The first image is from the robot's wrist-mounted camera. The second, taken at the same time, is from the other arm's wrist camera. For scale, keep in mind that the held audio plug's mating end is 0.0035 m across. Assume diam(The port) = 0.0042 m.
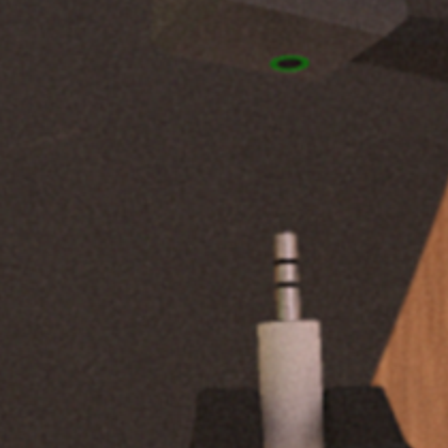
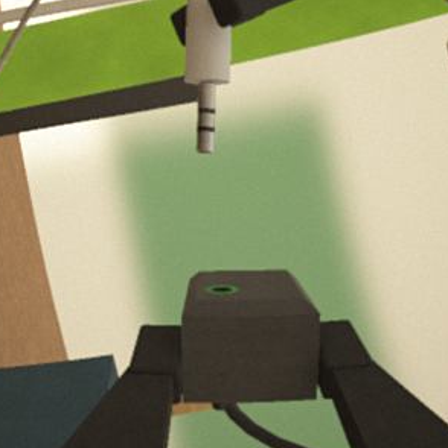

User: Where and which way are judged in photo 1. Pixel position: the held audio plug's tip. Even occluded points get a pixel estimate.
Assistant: (284, 233)

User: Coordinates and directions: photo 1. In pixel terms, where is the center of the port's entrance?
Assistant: (289, 63)

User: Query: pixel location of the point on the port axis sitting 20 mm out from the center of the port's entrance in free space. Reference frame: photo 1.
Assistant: (293, 184)

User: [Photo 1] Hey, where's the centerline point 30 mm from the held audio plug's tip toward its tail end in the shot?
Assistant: (292, 431)

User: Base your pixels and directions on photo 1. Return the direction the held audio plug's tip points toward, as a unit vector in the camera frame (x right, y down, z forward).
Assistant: [-0.02, -0.90, 0.43]

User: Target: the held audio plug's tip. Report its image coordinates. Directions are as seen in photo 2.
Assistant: (205, 153)

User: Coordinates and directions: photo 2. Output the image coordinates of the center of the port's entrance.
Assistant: (221, 289)

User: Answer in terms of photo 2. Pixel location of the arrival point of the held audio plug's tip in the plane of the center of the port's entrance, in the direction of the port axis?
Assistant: (205, 289)

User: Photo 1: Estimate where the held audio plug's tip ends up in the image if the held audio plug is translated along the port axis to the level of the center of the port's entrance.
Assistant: (279, 70)

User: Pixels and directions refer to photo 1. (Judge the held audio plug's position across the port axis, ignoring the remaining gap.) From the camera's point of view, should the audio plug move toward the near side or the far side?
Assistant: Toward the near side.

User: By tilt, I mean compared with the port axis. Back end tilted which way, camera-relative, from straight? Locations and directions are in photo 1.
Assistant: Toward the camera.

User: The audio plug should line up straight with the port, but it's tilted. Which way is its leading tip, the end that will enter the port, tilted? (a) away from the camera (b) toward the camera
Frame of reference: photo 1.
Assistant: a

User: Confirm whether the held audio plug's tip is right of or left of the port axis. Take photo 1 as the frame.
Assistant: left

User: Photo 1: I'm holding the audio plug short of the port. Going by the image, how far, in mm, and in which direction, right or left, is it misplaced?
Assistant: 2 mm, left

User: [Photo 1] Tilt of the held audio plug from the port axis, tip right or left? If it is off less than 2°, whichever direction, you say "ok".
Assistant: ok
